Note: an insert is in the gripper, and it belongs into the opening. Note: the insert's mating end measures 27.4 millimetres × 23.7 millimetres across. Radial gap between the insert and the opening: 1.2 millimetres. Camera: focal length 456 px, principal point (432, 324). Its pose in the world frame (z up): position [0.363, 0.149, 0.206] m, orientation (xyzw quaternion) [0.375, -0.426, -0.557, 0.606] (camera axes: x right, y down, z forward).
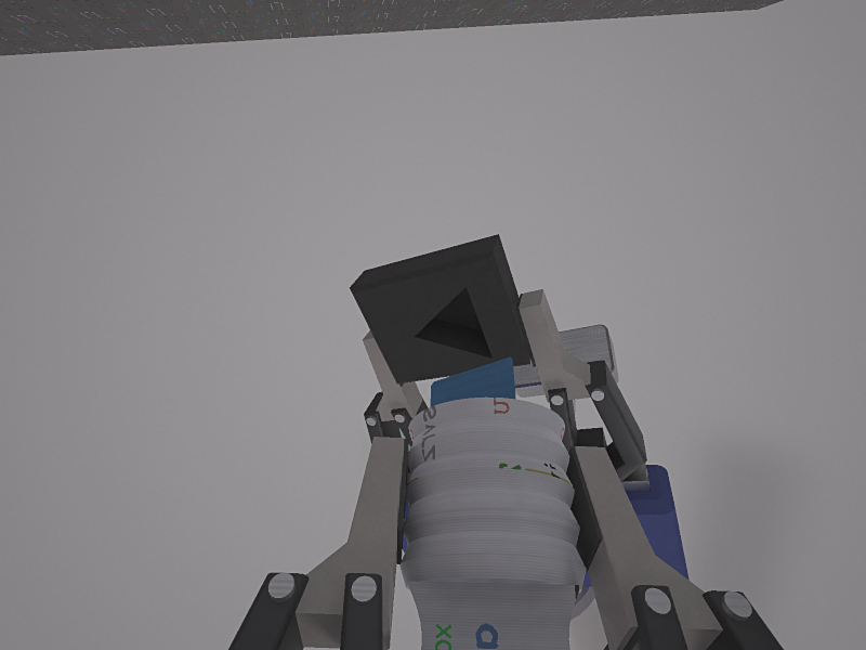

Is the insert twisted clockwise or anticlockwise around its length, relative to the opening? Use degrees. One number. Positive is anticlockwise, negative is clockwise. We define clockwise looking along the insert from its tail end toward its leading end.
-19

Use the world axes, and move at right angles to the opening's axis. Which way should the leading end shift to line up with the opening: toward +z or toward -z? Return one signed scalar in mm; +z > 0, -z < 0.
3

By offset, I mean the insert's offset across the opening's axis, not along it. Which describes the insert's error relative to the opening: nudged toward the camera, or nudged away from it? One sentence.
It's nudged toward the camera.

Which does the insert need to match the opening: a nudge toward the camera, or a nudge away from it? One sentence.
It needs a nudge away from the camera.

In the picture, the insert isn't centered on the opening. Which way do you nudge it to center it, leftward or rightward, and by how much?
Leftward, 14 mm

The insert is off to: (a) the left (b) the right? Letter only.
b

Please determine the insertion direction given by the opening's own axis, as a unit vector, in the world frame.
[-0.94, -0.28, -0.17]

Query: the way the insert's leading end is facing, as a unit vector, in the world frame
[-0.84, -0.10, -0.54]

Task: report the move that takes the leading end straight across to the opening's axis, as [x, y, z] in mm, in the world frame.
[-5.0, 14.9, 2.8]

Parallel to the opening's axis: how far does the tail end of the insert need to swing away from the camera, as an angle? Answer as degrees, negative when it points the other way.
-19

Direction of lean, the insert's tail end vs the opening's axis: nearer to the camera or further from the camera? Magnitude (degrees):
19° further

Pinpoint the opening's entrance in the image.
(457, 328)

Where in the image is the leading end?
(483, 380)

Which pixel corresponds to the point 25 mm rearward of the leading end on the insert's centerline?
(486, 463)

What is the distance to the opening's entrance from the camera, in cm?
17.0 cm

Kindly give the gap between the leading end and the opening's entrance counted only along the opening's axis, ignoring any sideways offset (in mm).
34

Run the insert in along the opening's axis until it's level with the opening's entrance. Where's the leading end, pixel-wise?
(498, 322)

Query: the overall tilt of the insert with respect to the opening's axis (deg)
24
